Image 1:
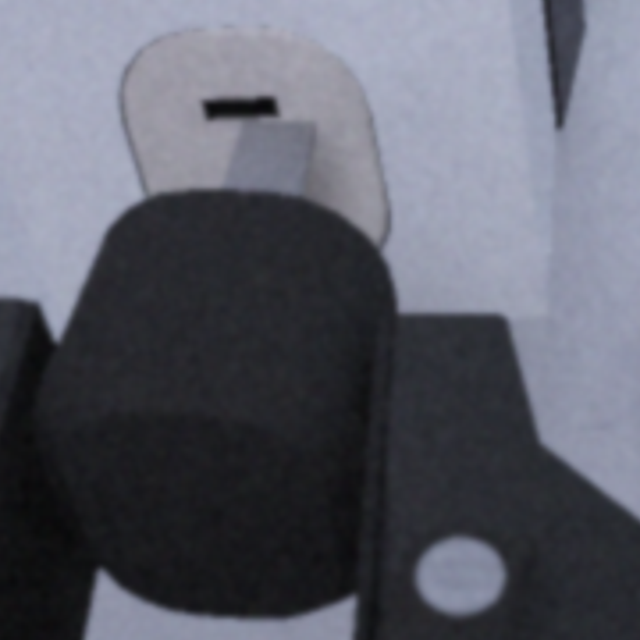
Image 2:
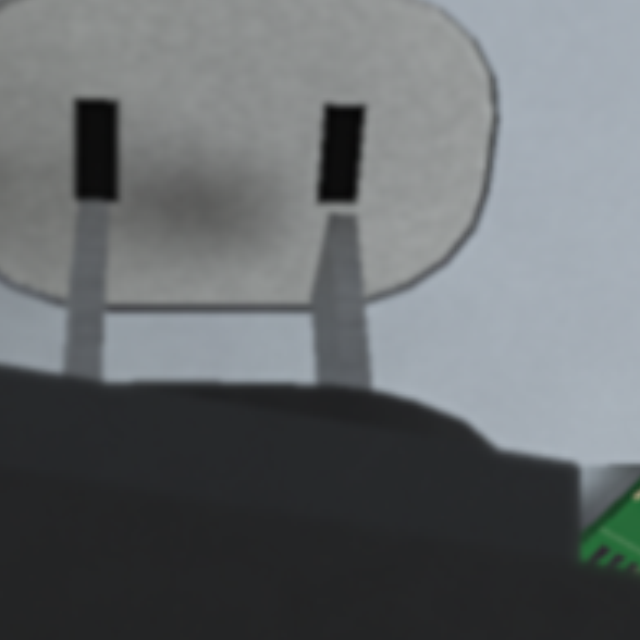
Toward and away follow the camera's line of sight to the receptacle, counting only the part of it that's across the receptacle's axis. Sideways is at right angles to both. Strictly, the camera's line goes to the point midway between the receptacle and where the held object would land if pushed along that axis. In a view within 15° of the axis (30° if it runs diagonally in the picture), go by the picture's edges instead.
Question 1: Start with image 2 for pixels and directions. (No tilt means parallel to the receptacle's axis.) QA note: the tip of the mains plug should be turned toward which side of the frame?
Right
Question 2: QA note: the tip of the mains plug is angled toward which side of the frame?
Left
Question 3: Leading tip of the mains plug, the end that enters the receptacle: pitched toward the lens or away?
Toward the lens
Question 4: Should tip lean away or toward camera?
away
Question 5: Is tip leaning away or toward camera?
toward
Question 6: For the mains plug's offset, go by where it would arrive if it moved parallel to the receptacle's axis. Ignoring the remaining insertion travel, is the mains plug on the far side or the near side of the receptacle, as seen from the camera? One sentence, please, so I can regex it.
It is on the far side.
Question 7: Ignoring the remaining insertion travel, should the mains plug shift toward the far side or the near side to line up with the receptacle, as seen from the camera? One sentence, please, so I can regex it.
It should shift toward the near side.
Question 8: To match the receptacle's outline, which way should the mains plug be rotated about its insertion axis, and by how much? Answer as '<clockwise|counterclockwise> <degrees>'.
counterclockwise 5
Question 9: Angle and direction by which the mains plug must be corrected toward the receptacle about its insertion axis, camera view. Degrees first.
5° counterclockwise
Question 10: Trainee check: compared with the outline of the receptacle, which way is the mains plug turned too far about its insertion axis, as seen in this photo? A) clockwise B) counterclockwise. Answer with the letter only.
A
